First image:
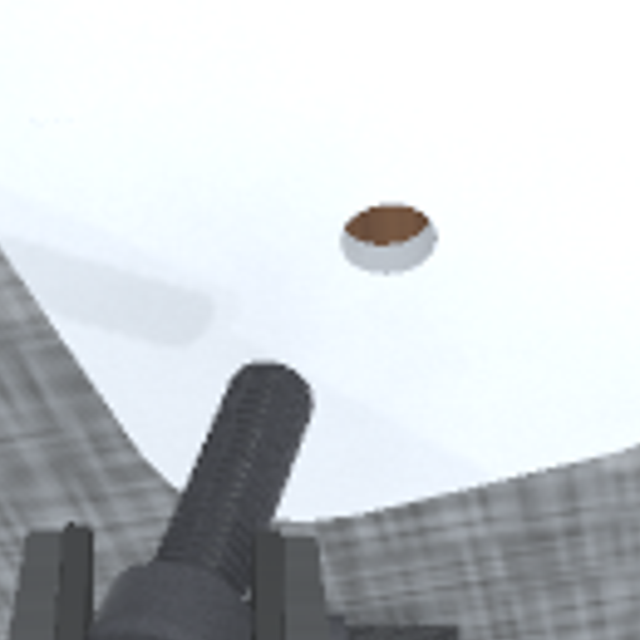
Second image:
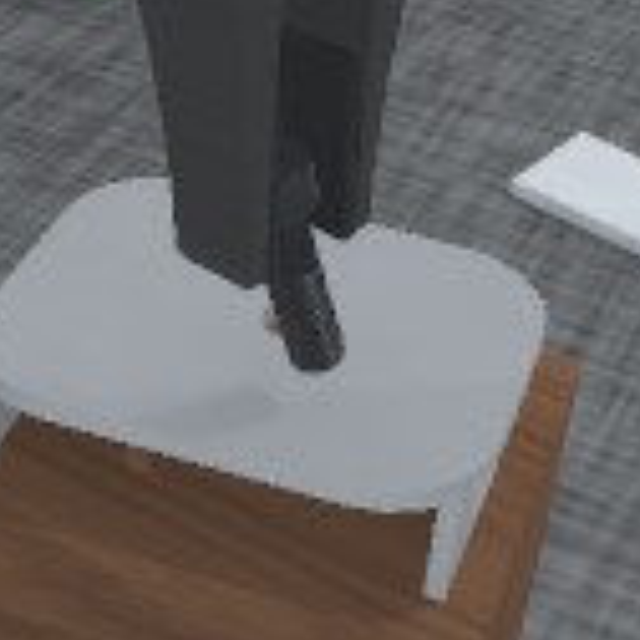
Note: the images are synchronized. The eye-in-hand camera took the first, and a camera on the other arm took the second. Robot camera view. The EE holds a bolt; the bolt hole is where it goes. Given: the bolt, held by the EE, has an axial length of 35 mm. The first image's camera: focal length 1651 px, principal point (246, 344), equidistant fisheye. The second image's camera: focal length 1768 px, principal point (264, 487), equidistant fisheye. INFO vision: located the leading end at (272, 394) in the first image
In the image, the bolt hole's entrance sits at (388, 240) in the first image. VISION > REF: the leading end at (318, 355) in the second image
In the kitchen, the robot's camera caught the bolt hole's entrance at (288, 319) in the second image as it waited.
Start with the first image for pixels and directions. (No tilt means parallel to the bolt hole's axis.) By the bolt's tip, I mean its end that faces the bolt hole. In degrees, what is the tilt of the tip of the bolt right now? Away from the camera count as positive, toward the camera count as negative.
+10°

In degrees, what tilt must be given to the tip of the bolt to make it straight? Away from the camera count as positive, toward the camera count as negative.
-10°

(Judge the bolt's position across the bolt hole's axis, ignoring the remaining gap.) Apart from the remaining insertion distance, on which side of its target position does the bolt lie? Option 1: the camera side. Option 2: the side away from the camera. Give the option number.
2

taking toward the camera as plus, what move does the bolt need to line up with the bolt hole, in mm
+12.3 mm

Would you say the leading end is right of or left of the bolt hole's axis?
left
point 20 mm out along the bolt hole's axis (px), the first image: (405, 418)
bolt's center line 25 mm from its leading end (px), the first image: (193, 593)
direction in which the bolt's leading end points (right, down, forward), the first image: [0.26, -0.60, 0.76]
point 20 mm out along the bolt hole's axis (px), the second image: (298, 206)
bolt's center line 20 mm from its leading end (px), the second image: (285, 249)
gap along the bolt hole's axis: 5.9 mm
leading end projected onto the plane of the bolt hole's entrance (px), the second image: (314, 388)
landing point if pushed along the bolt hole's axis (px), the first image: (271, 344)

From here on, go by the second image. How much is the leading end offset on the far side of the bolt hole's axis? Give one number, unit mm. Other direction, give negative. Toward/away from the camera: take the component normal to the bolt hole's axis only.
-15.7

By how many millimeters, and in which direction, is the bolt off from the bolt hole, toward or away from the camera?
15.7 mm toward the camera
